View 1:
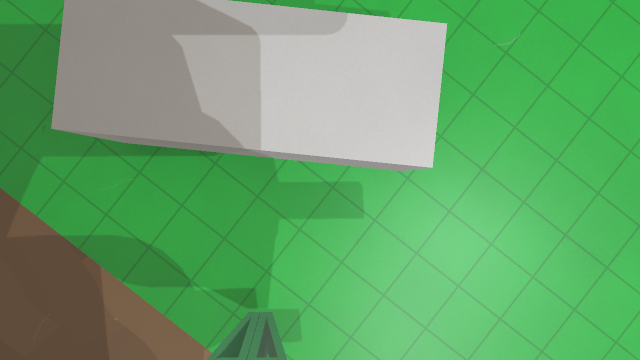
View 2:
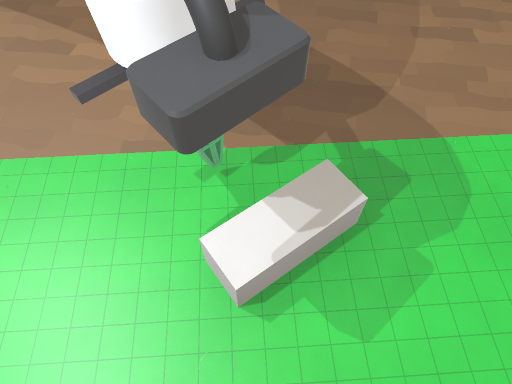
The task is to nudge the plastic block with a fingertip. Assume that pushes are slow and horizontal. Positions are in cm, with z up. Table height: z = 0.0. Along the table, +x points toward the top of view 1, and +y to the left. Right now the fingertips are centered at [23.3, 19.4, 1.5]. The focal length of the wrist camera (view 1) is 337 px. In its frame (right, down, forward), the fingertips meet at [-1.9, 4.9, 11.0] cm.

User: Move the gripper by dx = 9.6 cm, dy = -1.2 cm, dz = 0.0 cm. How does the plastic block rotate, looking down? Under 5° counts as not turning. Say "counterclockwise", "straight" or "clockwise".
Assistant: counterclockwise

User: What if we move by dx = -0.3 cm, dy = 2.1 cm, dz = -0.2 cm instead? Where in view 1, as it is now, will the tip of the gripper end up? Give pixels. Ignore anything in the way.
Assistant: [199, 337]
